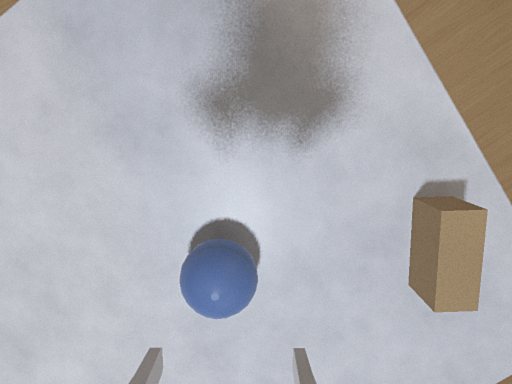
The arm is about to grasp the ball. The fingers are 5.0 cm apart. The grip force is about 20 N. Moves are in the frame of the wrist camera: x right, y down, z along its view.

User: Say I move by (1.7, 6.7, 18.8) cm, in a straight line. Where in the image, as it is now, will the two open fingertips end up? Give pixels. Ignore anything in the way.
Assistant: (235, 332) and (289, 332)

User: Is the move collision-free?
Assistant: Yes.

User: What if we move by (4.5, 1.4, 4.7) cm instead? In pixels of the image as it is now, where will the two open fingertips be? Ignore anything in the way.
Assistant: (274, 340) and (370, 341)

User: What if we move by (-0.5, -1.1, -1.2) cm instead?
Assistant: (139, 341) and (281, 342)

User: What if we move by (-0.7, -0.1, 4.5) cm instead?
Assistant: (173, 313) and (270, 314)
